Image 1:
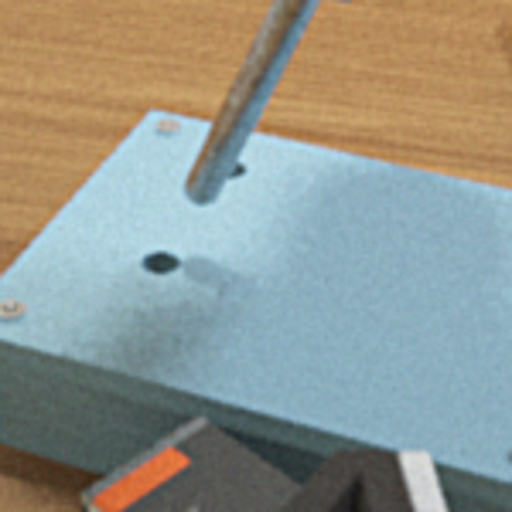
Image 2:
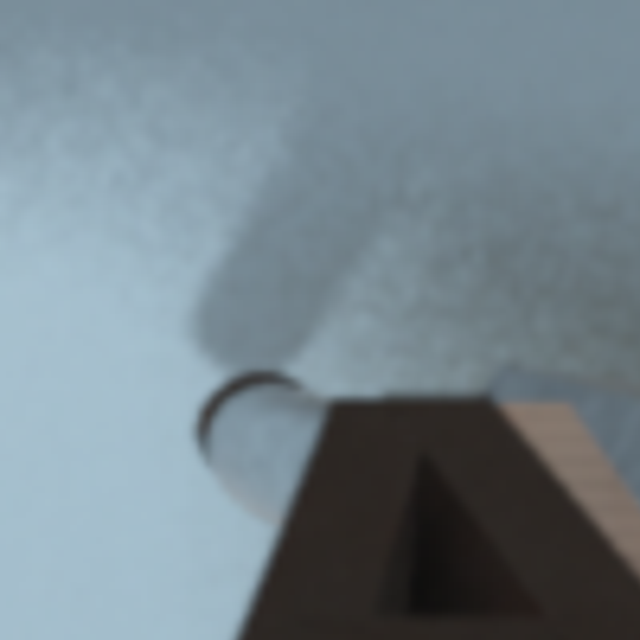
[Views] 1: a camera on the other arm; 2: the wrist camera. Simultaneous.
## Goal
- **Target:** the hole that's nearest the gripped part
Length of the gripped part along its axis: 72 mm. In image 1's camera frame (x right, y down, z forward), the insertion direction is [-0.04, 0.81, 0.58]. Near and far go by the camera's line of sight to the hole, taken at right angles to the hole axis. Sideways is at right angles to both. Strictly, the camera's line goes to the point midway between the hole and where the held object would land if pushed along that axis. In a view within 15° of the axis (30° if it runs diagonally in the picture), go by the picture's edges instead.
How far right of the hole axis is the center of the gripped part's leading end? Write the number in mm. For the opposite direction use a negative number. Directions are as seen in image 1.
5.2

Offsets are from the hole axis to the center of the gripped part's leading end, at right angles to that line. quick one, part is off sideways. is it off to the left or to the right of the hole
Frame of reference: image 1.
to the right

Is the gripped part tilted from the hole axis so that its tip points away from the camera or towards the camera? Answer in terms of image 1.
away

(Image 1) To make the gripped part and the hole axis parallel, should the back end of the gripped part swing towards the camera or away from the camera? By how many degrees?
away, 7°

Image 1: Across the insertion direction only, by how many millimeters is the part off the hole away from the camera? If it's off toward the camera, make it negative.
+1.3 mm
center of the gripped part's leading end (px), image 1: (195, 200)
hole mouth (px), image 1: (160, 262)
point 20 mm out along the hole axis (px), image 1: (161, 152)
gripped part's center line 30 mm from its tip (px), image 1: (273, 46)
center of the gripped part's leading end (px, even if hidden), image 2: (258, 443)
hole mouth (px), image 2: (258, 428)
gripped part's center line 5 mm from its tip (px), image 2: (287, 455)
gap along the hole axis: 10.7 mm
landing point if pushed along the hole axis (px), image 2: (209, 341)
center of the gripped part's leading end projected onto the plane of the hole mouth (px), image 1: (194, 258)

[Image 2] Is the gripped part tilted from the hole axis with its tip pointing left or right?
left

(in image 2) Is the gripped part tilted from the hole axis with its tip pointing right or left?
left
